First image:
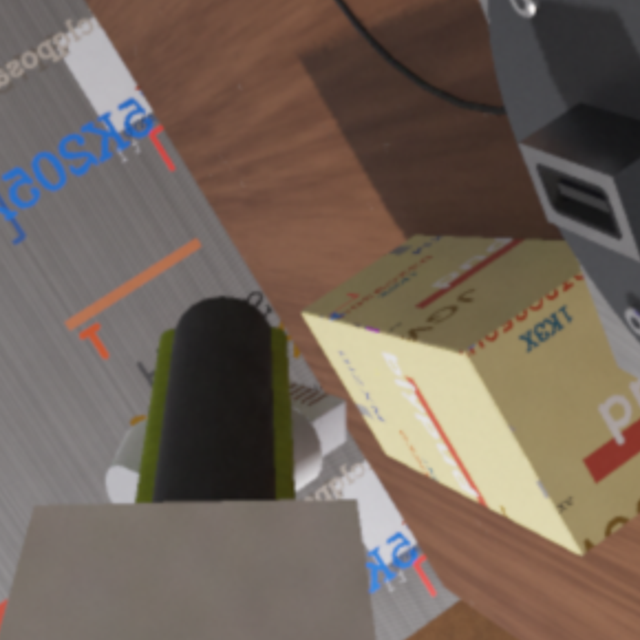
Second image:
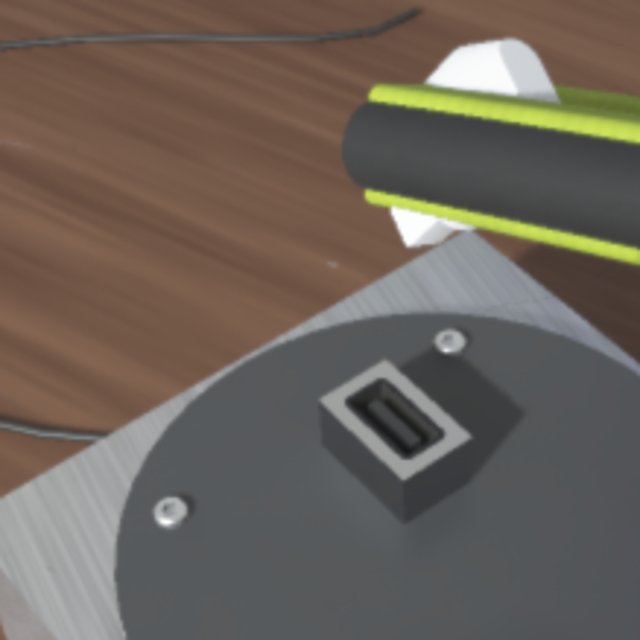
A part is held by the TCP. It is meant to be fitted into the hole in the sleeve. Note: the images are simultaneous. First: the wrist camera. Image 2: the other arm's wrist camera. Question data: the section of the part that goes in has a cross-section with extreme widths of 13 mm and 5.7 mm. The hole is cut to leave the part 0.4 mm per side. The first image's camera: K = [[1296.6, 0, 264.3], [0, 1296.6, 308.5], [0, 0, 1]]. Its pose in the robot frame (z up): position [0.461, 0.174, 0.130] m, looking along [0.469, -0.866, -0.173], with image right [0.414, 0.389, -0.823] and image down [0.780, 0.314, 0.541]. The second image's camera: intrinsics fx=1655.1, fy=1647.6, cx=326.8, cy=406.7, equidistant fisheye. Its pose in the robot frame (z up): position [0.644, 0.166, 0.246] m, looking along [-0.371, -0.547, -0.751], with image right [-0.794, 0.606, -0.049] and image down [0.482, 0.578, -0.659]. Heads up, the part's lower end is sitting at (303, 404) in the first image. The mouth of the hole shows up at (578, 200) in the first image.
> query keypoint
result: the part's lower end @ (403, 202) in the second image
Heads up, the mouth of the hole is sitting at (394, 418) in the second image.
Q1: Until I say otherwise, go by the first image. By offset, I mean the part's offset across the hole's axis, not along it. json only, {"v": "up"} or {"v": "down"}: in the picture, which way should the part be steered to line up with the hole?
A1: {"v": "up"}
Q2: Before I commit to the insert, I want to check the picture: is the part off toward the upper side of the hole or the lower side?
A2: It's off toward the lower side in the picture.
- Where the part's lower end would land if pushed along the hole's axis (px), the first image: (594, 207)
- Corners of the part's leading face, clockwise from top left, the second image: (367, 160), (401, 158), (440, 244), (406, 247)
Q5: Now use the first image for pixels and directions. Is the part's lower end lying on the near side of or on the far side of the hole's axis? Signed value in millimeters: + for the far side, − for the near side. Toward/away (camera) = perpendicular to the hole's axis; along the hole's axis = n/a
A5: -2.8
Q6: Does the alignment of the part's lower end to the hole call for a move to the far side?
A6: Yes
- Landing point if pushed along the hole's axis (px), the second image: (408, 431)
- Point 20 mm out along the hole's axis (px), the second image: (391, 324)
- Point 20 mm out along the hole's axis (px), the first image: (455, 283)
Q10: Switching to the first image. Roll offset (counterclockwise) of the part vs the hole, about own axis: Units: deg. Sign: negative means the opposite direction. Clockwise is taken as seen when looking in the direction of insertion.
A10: -9
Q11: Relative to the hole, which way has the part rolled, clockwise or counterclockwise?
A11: Clockwise
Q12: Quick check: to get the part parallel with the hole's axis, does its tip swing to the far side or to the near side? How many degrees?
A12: 35° to the near side
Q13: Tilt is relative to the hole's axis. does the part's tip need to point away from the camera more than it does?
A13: no
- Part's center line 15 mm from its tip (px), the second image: (470, 138)
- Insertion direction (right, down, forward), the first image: [0.82, -0.54, 0.17]
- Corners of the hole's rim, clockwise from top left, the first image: (539, 168), (603, 192), (618, 234), (554, 207)
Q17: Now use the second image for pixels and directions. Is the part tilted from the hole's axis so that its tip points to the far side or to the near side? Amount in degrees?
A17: 11° to the far side
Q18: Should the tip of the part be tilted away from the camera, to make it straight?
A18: No
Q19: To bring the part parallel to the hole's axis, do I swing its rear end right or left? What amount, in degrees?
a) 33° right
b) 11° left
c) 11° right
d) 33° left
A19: d
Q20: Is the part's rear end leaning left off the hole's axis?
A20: No
